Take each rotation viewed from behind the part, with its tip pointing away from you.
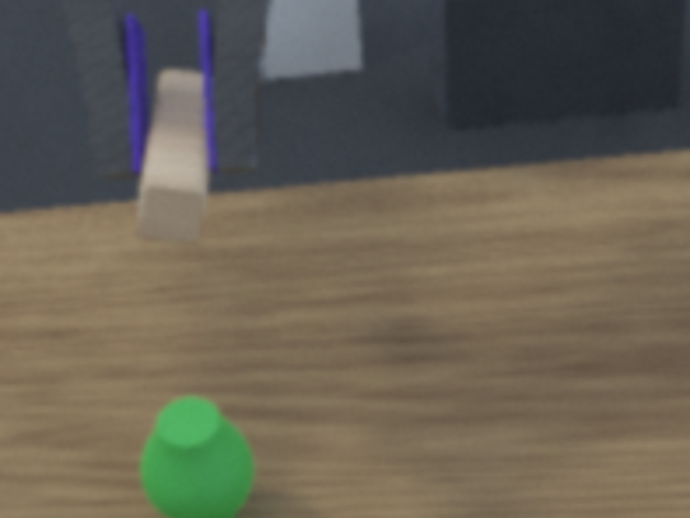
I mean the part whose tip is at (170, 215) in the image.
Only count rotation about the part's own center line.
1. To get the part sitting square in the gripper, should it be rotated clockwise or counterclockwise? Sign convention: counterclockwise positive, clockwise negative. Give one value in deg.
-11.9
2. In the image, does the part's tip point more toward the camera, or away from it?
toward
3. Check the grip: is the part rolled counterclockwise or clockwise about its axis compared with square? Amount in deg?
counterclockwise, 11.9°
